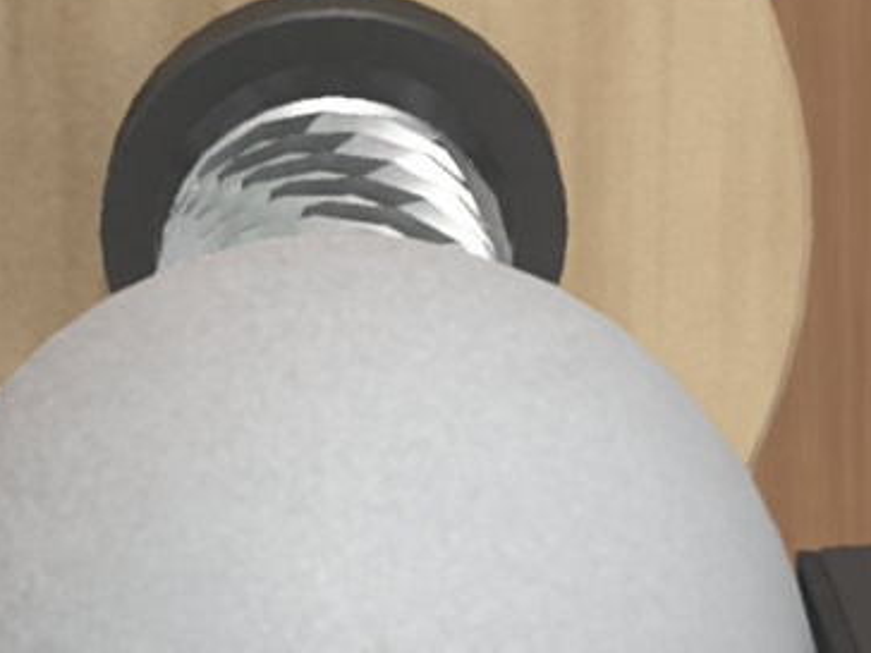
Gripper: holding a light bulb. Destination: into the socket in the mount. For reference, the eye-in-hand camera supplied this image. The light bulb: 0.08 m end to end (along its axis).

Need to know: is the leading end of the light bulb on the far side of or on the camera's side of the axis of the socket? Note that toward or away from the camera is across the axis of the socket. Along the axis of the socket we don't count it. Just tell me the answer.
far side
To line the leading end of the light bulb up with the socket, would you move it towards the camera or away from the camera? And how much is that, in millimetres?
1.2 mm towards
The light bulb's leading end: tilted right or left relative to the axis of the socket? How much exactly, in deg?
0°
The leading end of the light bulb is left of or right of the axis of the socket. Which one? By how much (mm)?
0.1 mm left
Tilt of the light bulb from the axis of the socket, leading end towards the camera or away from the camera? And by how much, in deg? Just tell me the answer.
0°
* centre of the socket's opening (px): (334, 234)
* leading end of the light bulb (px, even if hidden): (333, 251)
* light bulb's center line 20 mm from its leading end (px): (336, 380)
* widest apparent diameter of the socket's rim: 360 px
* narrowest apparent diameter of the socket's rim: 333 px
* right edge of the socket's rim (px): (514, 227)
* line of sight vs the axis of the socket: 24°
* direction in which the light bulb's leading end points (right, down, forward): [-0.02, -0.21, 0.98]
